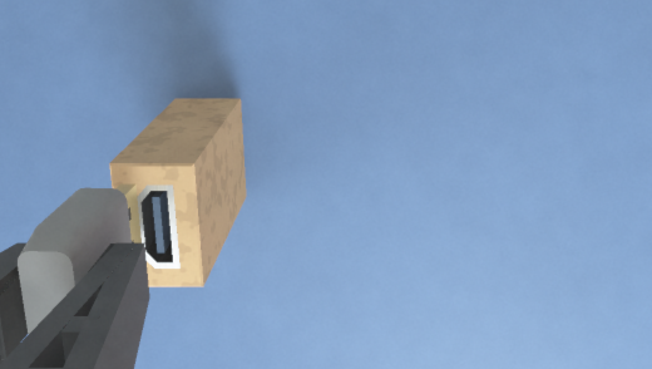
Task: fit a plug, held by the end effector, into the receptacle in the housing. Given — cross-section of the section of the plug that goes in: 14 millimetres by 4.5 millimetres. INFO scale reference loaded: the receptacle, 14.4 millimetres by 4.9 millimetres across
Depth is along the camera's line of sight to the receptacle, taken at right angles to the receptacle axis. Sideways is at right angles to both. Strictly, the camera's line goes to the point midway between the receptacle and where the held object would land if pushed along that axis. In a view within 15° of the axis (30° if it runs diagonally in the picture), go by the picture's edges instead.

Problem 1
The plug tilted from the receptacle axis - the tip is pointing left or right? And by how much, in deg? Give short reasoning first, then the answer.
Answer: Tip at (127, 219)
20 mm back along its center line: (76, 278)
If it were straight, that would be at (81, 277)
The difference has a component of 3.8 px left
At about 6.71 px/mm, that's 3.8 / 6.71 = 0.6 mm
Its back end leans asin(0.6 / 20) = 2° that way, so its tip points right
Answer: Right, 2°
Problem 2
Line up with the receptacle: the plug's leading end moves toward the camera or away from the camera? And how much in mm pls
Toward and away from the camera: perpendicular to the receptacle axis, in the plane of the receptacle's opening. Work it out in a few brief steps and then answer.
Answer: Tip at (127, 219), receptacle at (157, 227)
Gap along the axis ≈ 3.2 mm
Pushed straight in, it lands at (133, 211)
Its miss has a component of 0.1 px toward the camera
Scale that way ≈ 4.95 px/mm
Offset = 0.1 / 4.95 = 0.0 mm
Answer: 0.0 mm
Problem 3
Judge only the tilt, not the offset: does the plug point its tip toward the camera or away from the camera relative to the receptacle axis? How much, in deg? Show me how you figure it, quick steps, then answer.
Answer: Tip at (127, 219)
20 mm back along its center line: (76, 278)
If it were straight, that would be at (81, 277)
The difference has a component of 3.5 px away from the camera
At about 5.79 px/mm, that's 3.5 / 5.79 = 0.6 mm
Its back end leans asin(0.6 / 20) = 2° that way, so its tip points toward the camera
Answer: Toward, 2°
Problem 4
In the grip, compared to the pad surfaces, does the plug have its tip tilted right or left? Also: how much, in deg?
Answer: Right, 2°
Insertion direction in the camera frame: [0.00, -0.26, 0.97]
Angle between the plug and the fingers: 2°
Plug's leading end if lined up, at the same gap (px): (151, 235)
